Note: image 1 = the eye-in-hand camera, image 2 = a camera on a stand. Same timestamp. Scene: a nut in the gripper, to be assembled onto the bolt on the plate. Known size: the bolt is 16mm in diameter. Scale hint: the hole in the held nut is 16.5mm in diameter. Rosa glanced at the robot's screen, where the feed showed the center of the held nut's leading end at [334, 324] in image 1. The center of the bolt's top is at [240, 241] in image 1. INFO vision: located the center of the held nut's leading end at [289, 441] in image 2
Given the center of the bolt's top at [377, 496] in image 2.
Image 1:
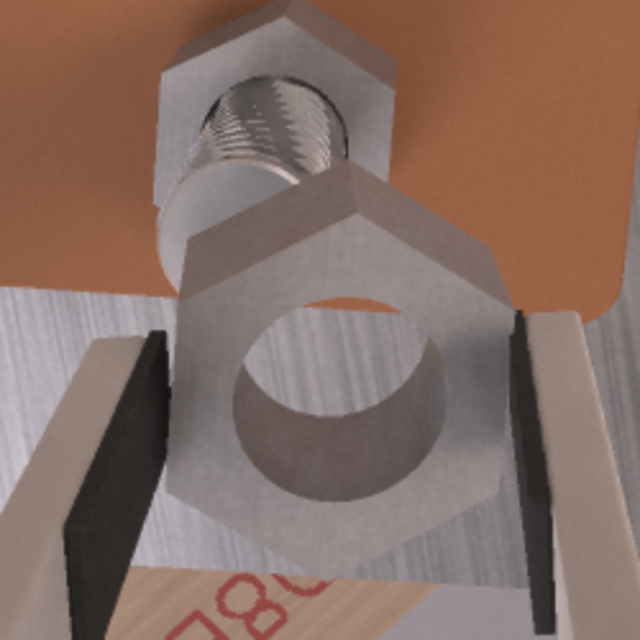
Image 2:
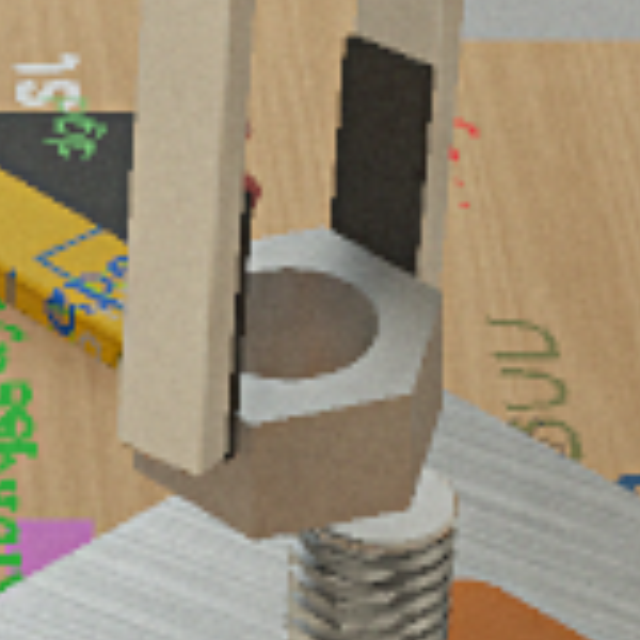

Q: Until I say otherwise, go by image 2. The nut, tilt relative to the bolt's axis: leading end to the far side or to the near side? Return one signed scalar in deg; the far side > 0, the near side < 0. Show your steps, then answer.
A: If it were straight, the nut would be seen about 56° from end-on
It's seen about 51° from end-on
Its back end leans 56 - 51 = 5° to the near side, so its leading end points to the far side
Final answer: 5
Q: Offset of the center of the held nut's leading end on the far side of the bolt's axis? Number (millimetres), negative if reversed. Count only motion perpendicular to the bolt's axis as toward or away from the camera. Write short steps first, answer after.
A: Image 2: leading end at [289, 441], bolt at [377, 496]
Image 1: leading end at [334, 324], bolt at [240, 241]
Let g be the gap along the axis, d the offset away from image 2's camera, and s the offset to the right in image 2
s ≈ -8.5 mm
In image 2 it looks 4.3 mm out along the axis: 0.82 g + 0.57 d + 0.01 s = 4.3
In image 1 it looks 9.9 mm across the axis (right is positive): -0.59 d - 0.81 s = 9.9
Solving: g = 8.9 mm, d = -5.1 mm
Final answer: -5.1
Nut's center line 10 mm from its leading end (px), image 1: [339, 378]
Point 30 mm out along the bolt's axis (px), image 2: [399, 222]
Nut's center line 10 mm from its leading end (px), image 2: [288, 354]
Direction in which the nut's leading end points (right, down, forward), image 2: [0.01, 0.86, 0.52]
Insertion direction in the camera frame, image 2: [-0.05, 0.90, 0.44]
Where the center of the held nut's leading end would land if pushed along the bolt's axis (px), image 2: [283, 520]
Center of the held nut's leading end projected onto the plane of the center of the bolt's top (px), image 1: [340, 283]
